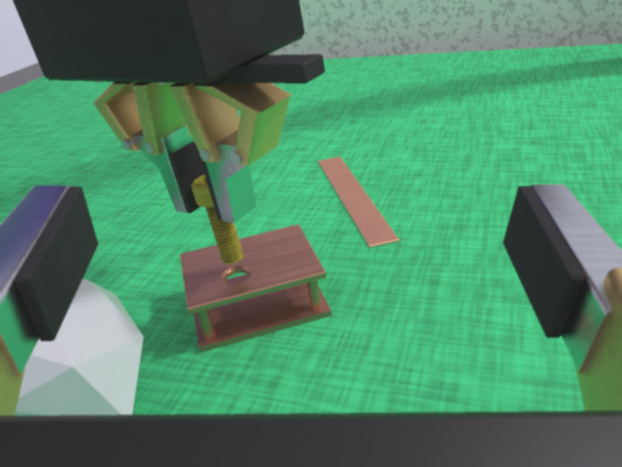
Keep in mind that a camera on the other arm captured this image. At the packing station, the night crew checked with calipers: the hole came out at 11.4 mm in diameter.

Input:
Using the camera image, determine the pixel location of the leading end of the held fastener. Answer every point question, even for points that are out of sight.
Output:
[232, 258]
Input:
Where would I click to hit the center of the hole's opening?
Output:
[236, 274]
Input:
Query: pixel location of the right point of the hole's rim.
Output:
[249, 271]
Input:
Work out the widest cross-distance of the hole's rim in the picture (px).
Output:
26 px
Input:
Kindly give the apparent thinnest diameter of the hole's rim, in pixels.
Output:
14 px
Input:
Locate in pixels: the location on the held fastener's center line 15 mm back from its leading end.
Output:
[224, 229]
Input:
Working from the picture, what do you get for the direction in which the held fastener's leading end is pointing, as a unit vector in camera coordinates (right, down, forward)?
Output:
[0.17, 0.85, 0.50]
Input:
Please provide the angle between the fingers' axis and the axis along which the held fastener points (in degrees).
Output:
0°
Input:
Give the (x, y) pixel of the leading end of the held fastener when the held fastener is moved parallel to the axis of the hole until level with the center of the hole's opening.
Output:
[235, 271]
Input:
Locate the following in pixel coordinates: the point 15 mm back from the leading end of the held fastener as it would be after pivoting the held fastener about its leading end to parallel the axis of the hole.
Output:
[225, 228]
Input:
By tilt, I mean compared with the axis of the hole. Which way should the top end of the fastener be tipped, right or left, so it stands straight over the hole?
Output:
It should be tipped right.
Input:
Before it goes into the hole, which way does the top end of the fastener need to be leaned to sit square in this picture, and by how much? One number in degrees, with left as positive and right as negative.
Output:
-3°
